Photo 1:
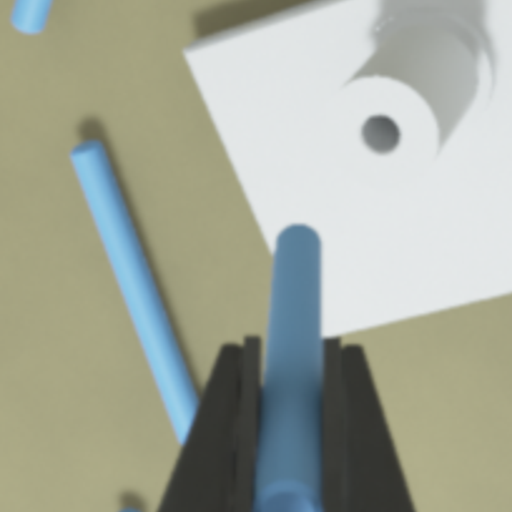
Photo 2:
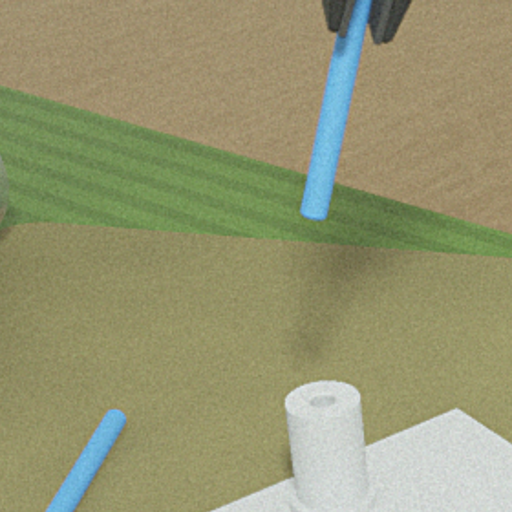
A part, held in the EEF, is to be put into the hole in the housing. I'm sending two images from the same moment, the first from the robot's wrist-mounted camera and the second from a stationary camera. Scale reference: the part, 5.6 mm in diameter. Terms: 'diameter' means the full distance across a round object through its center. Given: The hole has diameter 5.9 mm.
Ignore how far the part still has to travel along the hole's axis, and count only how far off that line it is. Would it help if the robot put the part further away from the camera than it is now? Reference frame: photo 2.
No
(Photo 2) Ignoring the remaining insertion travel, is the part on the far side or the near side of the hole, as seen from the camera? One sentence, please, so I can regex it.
It is on the far side.
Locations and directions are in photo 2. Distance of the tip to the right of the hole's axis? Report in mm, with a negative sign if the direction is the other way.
+2.3
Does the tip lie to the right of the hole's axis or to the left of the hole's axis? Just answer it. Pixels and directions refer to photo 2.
Right
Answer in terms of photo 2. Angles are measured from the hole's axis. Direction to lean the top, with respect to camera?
Toward the camera.
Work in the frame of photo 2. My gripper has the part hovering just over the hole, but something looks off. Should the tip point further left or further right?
Further right.
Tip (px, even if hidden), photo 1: (298, 243)
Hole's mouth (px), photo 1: (380, 133)
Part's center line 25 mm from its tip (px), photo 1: (295, 325)
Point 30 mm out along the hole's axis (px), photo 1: (313, 218)
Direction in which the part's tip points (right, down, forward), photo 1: [-0.02, -0.29, 0.96]
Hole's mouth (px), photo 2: (322, 399)
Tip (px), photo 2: (312, 217)
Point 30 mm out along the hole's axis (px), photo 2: (309, 280)
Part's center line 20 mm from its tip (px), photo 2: (331, 124)
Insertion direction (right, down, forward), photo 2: [0.05, 0.84, 0.53]
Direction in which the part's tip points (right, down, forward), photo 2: [-0.23, 0.90, 0.37]
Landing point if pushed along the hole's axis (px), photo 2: (331, 392)
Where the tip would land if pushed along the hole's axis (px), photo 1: (398, 117)
